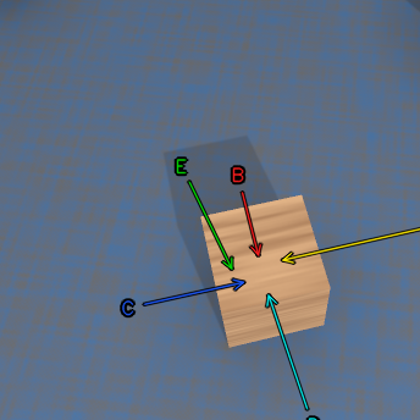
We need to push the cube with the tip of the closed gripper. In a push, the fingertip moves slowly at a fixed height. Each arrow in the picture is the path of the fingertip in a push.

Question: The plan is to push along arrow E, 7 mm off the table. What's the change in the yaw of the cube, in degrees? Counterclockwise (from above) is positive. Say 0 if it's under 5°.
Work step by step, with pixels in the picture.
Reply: The push goes from (189, 181) to (231, 268).
In the picture, it goes mostly down.
The center of mass is at (264, 272). Projected to the push's height, it's at (265, 285).
The push's line passes left of the center of mass.
Pushing down, left of the center of mass, turns it counterclockwise.
Answer: 25
